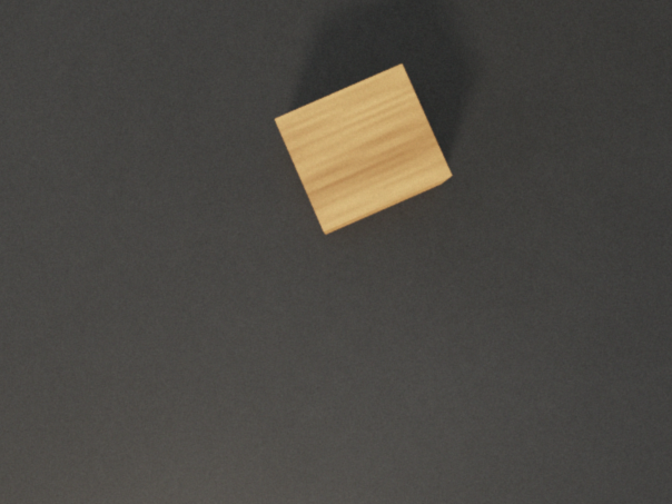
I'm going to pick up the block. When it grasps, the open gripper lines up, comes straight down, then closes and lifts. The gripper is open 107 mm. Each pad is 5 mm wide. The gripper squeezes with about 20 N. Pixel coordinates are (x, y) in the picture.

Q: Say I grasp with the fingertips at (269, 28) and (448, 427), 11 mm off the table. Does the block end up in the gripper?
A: Yes.
